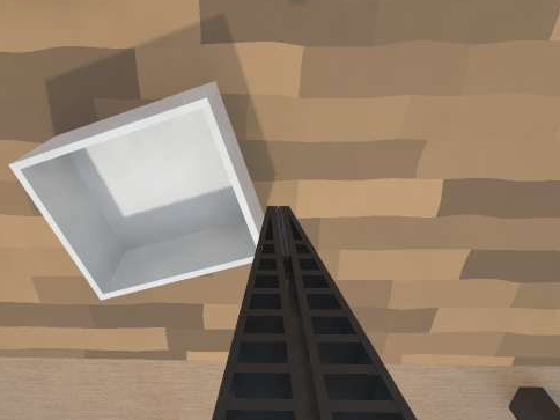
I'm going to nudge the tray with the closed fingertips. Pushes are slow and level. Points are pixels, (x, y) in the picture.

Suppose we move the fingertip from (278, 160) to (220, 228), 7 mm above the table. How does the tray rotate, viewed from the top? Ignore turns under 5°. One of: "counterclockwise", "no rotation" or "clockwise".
clockwise
